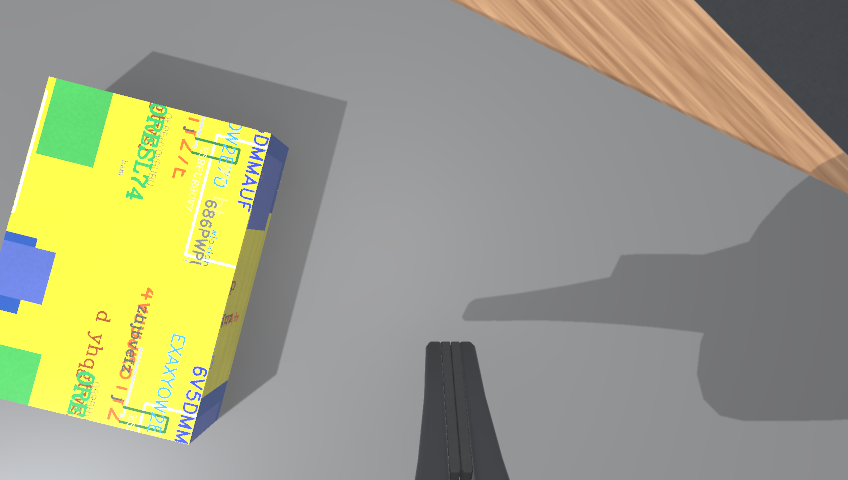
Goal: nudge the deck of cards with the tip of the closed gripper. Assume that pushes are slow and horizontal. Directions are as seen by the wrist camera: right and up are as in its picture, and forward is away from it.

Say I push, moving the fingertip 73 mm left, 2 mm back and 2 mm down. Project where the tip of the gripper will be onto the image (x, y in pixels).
(177, 356)

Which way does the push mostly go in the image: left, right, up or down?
left

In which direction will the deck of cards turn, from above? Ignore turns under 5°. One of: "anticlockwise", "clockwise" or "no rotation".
clockwise
